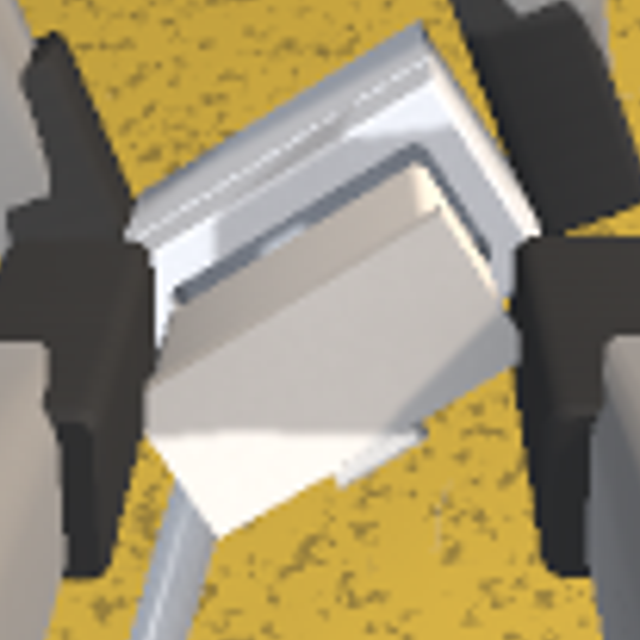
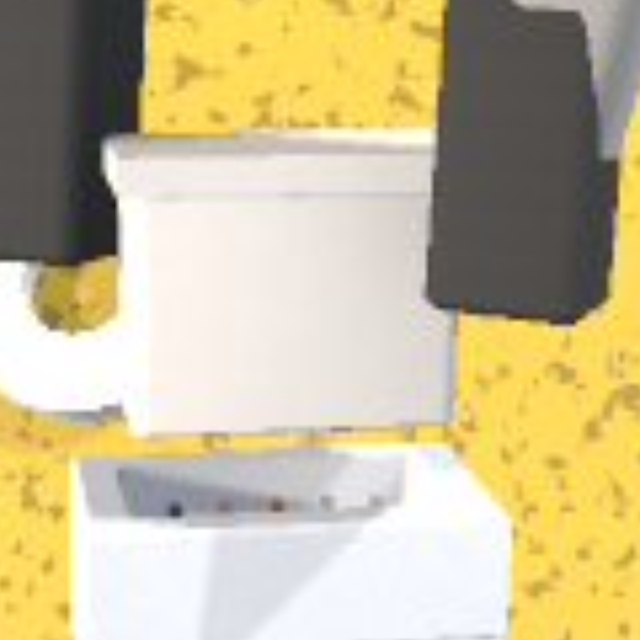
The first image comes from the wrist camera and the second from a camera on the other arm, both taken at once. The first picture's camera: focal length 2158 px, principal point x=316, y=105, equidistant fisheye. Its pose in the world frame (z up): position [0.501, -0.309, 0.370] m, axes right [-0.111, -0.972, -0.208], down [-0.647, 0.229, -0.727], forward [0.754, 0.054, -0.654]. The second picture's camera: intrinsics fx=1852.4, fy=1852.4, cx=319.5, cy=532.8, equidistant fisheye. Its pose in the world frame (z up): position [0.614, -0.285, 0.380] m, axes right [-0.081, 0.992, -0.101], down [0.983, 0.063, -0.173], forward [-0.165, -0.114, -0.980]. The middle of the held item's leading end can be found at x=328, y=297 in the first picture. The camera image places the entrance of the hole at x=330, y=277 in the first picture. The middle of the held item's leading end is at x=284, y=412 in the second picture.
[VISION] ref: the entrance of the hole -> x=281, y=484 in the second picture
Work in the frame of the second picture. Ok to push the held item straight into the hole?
Yes. It's lined up and straight, so push it straight in.
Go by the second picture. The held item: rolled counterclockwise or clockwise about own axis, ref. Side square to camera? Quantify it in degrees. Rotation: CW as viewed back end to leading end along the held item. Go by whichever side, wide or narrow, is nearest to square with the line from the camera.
Counterclockwise, 10.5°
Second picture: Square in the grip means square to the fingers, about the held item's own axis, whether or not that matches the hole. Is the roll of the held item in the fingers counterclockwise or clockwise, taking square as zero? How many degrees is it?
Counterclockwise, 31.4°
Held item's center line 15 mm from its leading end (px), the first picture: x=327, y=378
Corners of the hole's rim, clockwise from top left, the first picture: x=162, y=294, x=420, y=136, x=497, y=259, x=242, y=412
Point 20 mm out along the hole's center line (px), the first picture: x=329, y=381
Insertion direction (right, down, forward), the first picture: [0.01, -0.20, 0.98]
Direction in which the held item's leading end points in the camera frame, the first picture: [0.01, -0.20, 0.98]
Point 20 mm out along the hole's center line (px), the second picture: x=286, y=137
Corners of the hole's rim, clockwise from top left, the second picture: x=113, y=467, x=418, y=453, x=457, y=502, x=128, y=518
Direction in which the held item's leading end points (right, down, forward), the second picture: [-0.02, 0.94, 0.35]
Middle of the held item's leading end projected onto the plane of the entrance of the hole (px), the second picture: x=283, y=484
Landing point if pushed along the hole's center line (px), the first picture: x=328, y=277
